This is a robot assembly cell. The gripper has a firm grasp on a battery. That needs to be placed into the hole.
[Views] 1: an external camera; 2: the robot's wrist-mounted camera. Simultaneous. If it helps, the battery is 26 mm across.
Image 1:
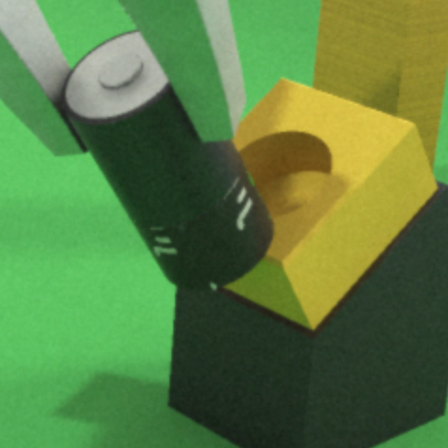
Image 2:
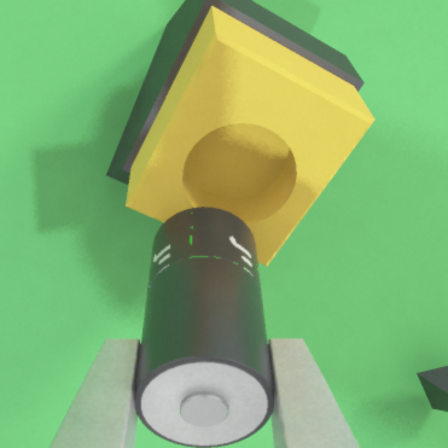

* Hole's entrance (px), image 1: (274, 174)
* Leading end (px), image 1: (217, 244)
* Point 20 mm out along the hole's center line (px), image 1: (244, 109)
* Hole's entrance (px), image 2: (239, 177)
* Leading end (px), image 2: (204, 250)
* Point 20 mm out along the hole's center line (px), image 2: (246, 224)
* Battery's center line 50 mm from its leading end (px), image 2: (204, 406)
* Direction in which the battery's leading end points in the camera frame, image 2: [0.00, -0.62, 0.78]
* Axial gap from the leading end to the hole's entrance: 0 mm
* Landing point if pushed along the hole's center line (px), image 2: (204, 249)
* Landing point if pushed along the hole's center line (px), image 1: (217, 246)

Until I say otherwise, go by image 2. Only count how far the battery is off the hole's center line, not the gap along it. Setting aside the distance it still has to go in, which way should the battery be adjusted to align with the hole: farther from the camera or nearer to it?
Nearer

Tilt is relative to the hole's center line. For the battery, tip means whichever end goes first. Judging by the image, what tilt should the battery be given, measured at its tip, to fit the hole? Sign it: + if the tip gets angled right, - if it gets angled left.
-2°

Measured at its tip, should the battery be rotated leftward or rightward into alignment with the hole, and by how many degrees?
Leftward, 2°

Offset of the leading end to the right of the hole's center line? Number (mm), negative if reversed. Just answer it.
-10

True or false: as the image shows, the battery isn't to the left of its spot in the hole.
False

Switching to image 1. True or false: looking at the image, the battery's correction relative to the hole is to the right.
True

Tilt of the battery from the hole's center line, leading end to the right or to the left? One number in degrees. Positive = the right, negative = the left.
+1
